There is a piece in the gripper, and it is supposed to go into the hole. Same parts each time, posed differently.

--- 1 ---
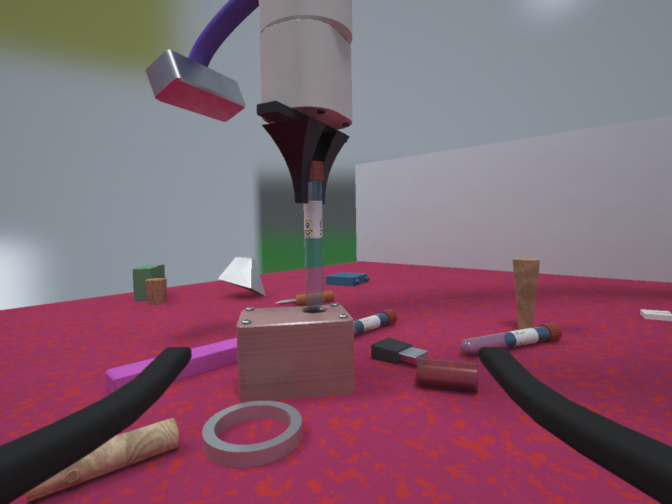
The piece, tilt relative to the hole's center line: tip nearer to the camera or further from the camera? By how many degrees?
0°
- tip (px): (314, 309)
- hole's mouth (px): (314, 309)
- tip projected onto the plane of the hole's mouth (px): (314, 310)
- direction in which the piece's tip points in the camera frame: [0.02, 1.00, 0.05]
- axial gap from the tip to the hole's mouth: 0 mm

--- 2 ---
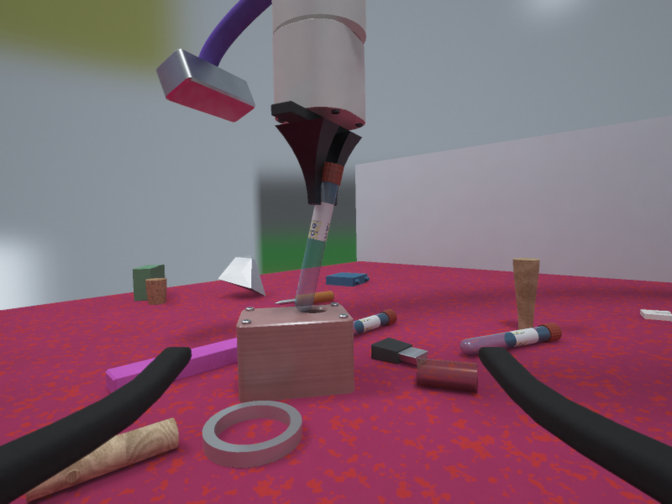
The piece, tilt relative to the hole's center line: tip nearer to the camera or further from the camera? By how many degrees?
0°
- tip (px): (301, 311)
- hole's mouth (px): (314, 309)
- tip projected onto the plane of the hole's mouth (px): (301, 312)
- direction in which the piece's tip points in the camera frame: [-0.21, 0.98, 0.03]
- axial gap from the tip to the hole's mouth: 0 mm

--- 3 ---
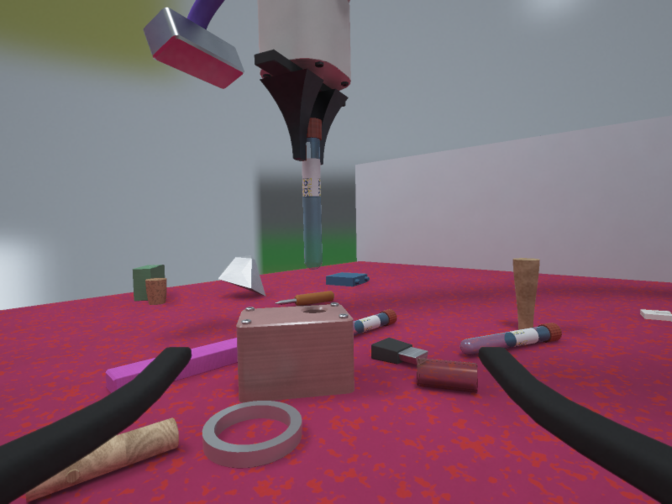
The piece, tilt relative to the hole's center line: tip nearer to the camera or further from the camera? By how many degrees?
0°
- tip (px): (313, 269)
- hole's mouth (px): (314, 309)
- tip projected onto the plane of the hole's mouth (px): (314, 309)
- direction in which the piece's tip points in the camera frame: [0.02, 1.00, 0.05]
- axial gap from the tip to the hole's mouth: 26 mm

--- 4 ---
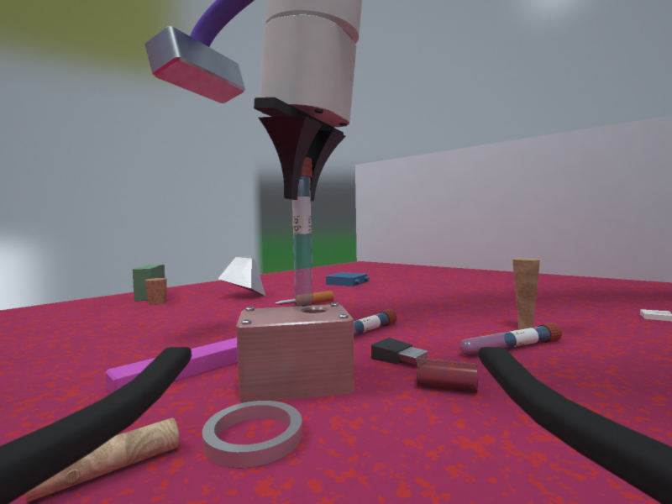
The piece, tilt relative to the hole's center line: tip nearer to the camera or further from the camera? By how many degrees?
nearer, 2°
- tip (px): (304, 306)
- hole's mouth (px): (314, 309)
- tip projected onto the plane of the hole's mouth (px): (304, 310)
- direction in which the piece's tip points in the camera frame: [0.02, 1.00, 0.02]
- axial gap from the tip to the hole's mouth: 3 mm

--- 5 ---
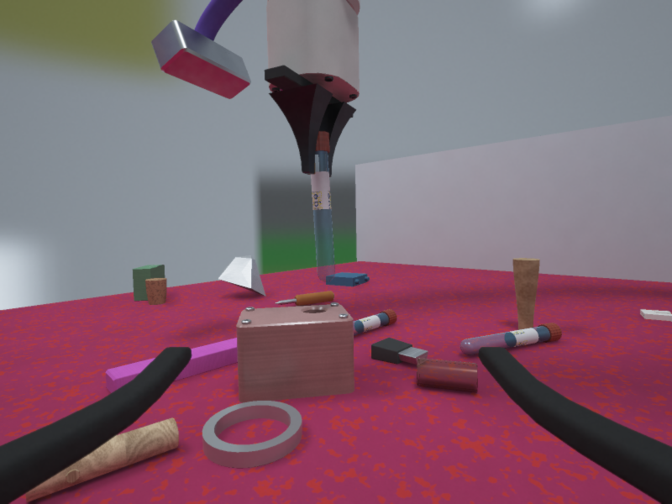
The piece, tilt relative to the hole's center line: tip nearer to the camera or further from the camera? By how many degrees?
further, 1°
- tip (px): (326, 281)
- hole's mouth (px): (314, 309)
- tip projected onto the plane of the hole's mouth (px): (327, 309)
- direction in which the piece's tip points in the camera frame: [0.06, 1.00, 0.06]
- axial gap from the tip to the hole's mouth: 18 mm

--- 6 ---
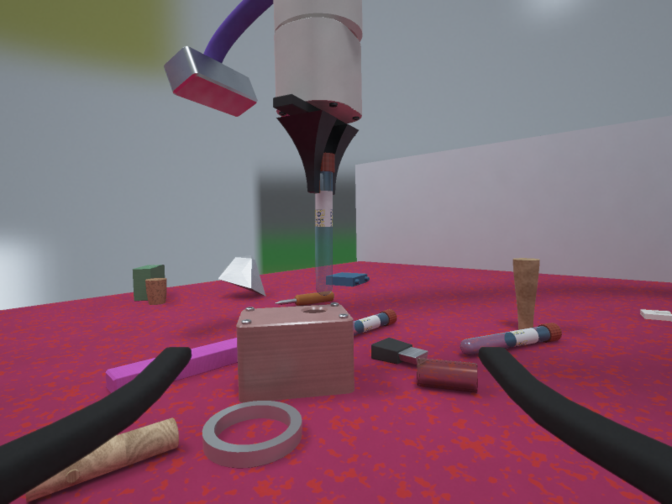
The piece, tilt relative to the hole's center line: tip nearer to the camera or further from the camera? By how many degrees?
0°
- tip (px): (324, 295)
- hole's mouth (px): (314, 309)
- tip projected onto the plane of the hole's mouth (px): (324, 305)
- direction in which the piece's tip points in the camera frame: [0.00, 1.00, 0.06]
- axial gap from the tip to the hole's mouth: 7 mm

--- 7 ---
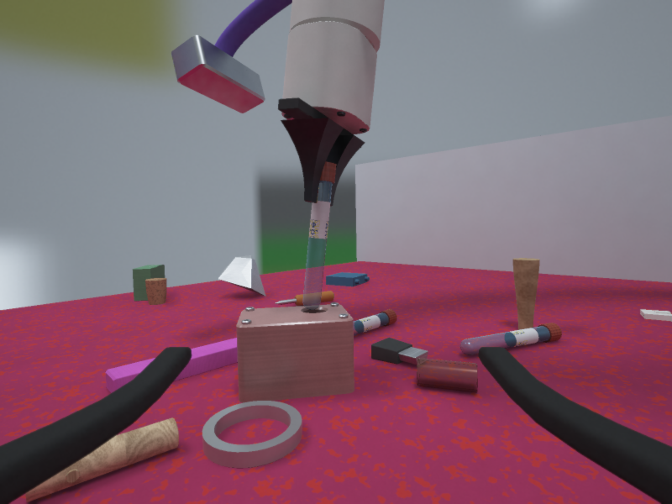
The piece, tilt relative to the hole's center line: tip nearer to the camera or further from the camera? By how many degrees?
0°
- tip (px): (310, 309)
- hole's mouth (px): (314, 309)
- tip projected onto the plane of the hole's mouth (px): (310, 310)
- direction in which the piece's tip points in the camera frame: [-0.10, 0.99, 0.04]
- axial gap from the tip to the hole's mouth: 0 mm
